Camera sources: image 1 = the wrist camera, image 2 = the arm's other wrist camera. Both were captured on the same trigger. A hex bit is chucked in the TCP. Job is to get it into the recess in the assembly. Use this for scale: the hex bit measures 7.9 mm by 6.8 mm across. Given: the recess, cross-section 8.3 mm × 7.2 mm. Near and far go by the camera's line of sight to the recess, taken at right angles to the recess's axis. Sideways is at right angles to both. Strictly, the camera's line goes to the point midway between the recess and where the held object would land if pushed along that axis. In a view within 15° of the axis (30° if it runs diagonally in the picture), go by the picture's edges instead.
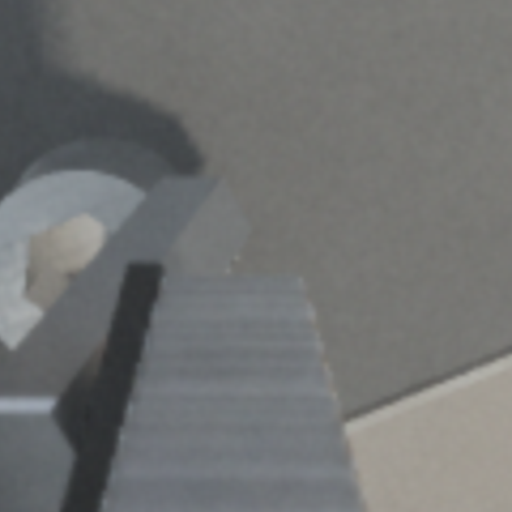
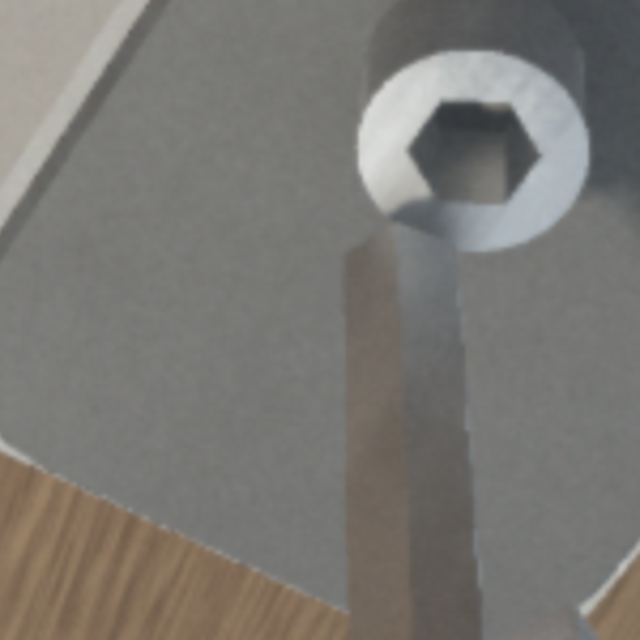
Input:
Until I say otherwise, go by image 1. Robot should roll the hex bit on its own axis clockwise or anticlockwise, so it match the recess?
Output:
anticlockwise
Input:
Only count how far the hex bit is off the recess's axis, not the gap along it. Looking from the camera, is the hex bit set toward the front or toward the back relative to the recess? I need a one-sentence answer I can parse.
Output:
It is set toward the front.
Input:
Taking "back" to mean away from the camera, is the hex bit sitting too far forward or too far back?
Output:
too far forward
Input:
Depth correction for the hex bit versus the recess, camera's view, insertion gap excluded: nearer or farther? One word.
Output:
farther
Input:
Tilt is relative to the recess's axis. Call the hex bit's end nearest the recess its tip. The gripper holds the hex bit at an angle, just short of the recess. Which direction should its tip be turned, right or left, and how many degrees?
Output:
Left, 3 degrees
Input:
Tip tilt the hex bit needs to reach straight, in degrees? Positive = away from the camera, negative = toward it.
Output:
-2°
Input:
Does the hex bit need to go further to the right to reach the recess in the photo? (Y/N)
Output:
N
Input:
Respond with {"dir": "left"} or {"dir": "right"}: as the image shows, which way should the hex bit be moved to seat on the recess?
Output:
{"dir": "left"}
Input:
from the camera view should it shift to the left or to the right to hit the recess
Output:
to the left
